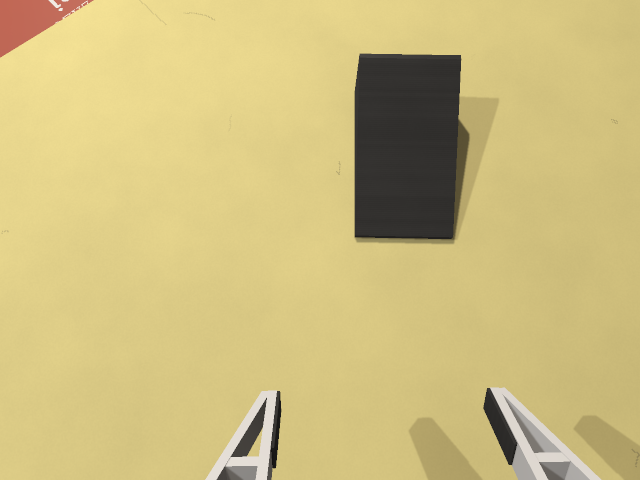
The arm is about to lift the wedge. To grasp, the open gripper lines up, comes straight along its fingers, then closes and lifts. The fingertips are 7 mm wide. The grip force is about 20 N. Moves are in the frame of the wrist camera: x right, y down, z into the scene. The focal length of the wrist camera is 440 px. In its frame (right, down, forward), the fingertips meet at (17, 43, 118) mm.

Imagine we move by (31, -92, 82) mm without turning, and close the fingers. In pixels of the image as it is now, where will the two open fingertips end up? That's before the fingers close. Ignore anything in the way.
(364, 132) and (485, 131)

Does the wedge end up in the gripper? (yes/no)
no
